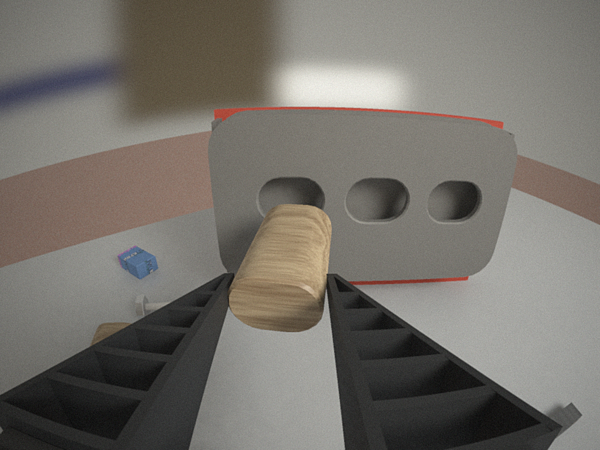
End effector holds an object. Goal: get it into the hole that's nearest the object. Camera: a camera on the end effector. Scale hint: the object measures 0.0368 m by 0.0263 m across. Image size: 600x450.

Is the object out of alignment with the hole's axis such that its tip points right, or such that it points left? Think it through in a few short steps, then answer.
Tip at (297, 226)
50 mm back along its center line: (281, 281)
If it were straight, that would be at (296, 282)
The difference has a component of 15.5 px left
At about 2.46 px/mm, that's 15.5 / 2.46 = 6.3 mm
Its tail end leans asin(6.3 / 50) = 7° that way, so its tip points right
Answer: right
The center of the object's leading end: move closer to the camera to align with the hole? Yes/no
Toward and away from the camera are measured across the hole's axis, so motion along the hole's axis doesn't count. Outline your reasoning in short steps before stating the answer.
Tip at (297, 226), hole at (290, 201)
Gap along the axis ≈ 23.7 mm
Pushed straight in, it lands at (297, 208)
Its miss has a component of 6.7 px farther from the camera
Scale that way ≈ 1.53 px/mm
Offset = 6.7 / 1.53 = 4.4 mm
Answer: yes
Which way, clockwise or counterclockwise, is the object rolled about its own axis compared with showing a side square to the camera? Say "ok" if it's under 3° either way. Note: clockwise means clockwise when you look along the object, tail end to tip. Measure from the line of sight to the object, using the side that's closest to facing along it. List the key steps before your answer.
Across its tip, its midline runs from (266, 224) to (329, 228)
Square to the camera, that would run from (267, 217) to (327, 235)
So it's rolled about 15° counterclockwise
Answer: counterclockwise
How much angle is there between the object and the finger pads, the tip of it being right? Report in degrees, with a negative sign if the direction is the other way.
7
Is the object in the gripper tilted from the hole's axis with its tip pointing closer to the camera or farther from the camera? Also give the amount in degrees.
0°
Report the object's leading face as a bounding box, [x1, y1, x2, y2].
[266, 205, 329, 245]
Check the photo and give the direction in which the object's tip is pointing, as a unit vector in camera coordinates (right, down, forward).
[0.13, -0.45, 0.88]
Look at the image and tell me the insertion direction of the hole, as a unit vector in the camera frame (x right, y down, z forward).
[0.00, -0.45, 0.89]
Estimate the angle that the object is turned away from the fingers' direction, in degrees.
13
